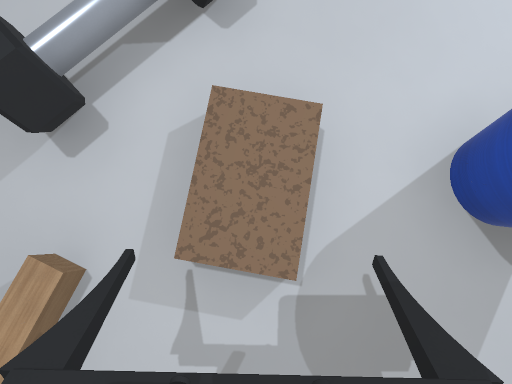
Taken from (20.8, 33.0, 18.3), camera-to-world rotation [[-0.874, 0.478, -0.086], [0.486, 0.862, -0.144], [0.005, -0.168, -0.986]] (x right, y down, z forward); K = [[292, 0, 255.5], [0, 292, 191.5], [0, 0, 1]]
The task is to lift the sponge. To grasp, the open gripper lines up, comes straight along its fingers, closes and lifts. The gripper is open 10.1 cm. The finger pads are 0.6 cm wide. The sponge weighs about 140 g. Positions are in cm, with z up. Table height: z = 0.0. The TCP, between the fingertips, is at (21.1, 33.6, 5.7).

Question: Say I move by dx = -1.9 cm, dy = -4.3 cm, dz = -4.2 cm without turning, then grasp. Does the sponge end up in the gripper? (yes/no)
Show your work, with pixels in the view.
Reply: Open fingertips: (162, 169) and (333, 174)
Their height above the table: 1.5 cm
Way in: clear.
The fingers overlap it by 1.9 cm from their tips.
Width at the pads: 6.6 cm
Once gripped, the pads press on it about 10° from head-on.
Weight: about 140 g
Center of mass: (252, 182)
The pads can hold that.
Answer: yes

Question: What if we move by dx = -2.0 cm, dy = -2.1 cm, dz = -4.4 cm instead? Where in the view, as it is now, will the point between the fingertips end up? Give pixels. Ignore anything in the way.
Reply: (266, 204)

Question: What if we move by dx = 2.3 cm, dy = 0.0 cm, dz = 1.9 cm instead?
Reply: (196, 290)

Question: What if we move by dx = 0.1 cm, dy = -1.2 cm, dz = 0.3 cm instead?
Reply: (238, 231)

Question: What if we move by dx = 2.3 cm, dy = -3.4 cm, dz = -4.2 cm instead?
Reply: (190, 220)

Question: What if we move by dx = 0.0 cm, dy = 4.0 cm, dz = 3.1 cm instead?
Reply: (319, 382)

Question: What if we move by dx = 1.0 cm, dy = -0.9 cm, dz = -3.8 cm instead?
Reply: (230, 247)
